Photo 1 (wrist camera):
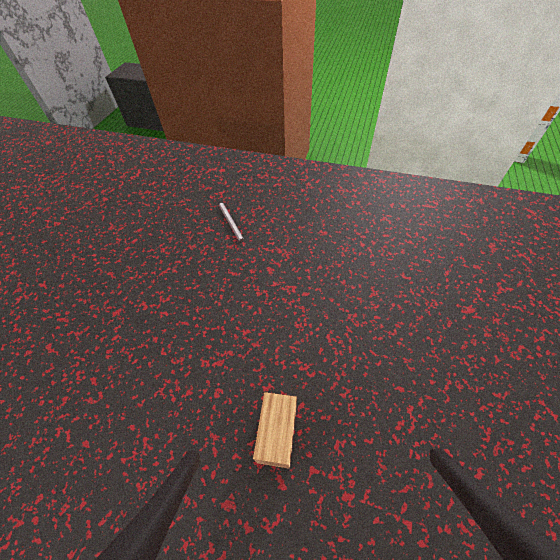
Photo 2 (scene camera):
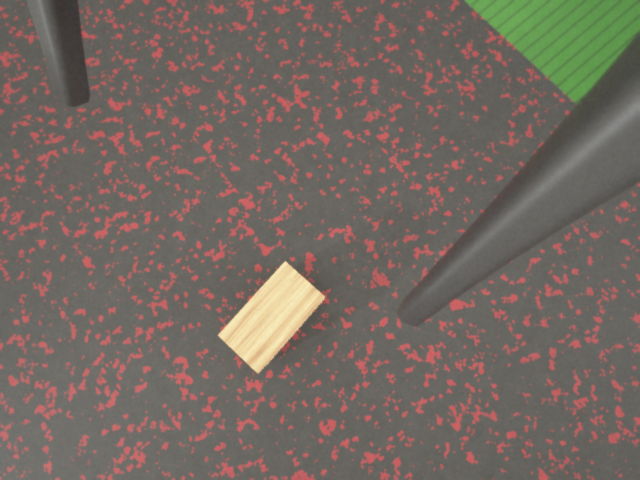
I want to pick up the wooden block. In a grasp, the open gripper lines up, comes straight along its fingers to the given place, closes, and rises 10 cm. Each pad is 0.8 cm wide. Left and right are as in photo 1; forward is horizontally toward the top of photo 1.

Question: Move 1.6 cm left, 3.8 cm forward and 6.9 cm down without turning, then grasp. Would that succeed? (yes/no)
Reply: yes
